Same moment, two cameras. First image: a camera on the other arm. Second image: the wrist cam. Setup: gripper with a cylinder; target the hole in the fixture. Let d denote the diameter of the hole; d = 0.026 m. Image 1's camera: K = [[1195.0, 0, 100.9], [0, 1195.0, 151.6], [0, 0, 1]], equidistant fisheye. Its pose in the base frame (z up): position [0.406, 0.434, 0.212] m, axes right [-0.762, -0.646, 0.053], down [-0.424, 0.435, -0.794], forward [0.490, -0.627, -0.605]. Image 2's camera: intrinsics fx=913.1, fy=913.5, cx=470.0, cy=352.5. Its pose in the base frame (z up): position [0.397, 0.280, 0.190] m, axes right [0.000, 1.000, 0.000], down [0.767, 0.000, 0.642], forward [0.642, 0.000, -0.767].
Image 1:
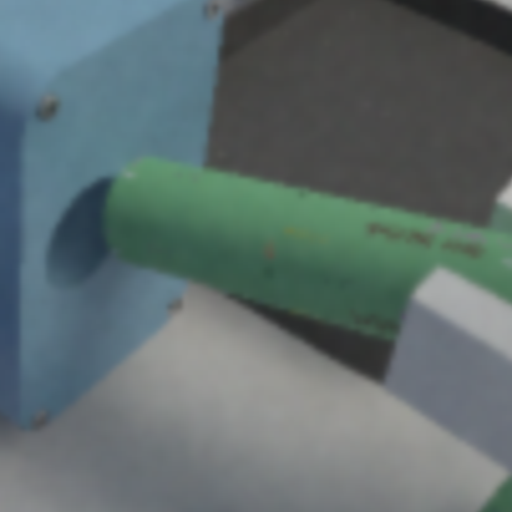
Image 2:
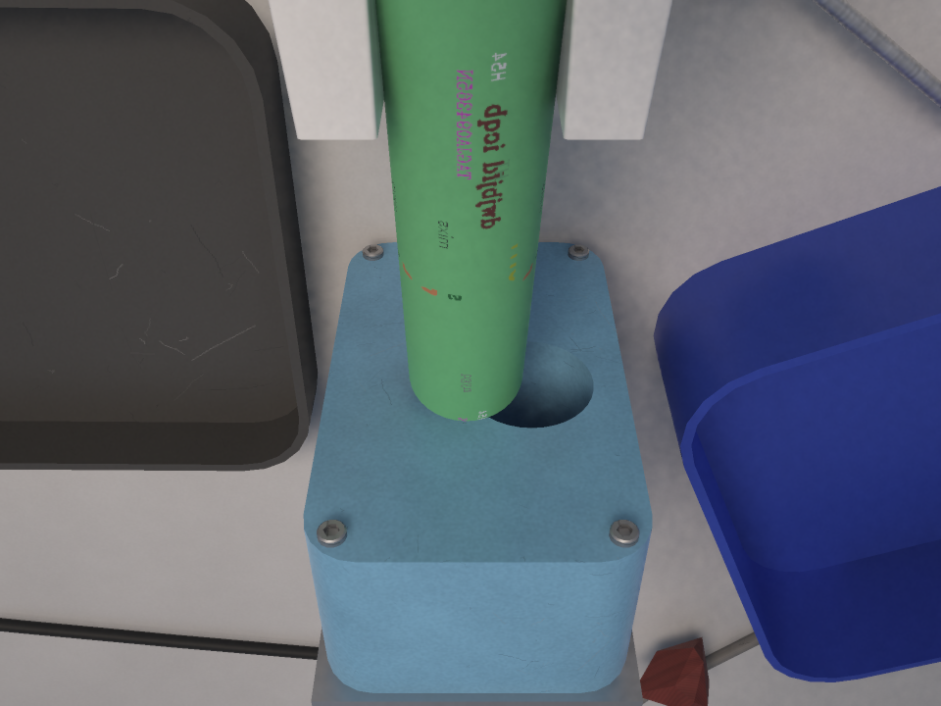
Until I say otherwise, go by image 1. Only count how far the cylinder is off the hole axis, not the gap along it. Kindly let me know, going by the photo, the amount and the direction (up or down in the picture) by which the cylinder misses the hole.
Up, 9.6 mm

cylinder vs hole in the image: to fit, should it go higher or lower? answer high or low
low

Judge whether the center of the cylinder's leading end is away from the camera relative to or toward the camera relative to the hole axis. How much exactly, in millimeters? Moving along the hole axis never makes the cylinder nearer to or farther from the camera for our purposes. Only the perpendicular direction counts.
8.2 mm away

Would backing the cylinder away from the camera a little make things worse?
Yes

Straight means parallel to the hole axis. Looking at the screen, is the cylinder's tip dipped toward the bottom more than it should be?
Yes

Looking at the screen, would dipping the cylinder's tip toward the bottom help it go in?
No

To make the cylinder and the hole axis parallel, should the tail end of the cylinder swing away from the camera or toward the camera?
away

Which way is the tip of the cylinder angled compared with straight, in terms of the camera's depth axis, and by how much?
Away from the camera, 14°
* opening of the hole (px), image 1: [87, 233]
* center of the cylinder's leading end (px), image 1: [141, 210]
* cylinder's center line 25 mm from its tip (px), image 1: [238, 235]
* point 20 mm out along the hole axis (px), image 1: [165, 280]
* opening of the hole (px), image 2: [528, 382]
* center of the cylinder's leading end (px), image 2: [465, 370]
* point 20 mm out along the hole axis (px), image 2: [533, 302]
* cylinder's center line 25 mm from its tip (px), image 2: [466, 296]
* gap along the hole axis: 3.6 mm
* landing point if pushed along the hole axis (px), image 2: [466, 384]
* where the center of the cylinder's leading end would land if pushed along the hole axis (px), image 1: [127, 203]
